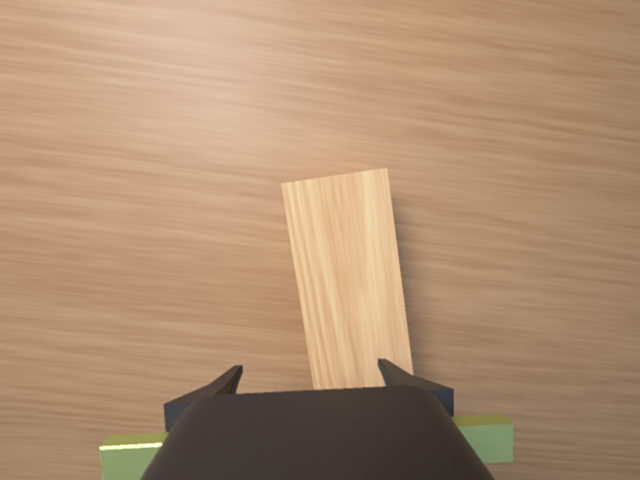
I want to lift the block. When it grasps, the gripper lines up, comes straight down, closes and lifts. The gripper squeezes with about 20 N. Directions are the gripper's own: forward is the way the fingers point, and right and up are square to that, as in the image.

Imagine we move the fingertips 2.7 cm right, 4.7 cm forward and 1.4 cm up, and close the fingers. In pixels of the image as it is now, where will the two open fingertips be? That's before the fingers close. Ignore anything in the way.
(297, 311) and (400, 306)

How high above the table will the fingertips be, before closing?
1.3 cm

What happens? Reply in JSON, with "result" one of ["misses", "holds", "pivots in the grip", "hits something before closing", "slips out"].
{"result": "holds"}

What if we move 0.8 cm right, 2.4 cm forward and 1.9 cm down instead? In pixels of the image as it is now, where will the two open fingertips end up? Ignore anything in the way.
(266, 377) and (381, 372)

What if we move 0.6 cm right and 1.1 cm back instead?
(250, 378) and (394, 371)

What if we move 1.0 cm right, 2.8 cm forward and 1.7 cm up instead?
(267, 316) and (382, 312)

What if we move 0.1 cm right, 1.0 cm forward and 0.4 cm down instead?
(248, 365) and (374, 359)

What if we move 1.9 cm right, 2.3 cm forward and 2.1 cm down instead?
(284, 380) and (399, 375)

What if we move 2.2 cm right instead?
(286, 366) and (419, 359)

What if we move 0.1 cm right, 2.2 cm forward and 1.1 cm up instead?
(251, 331) and (369, 326)
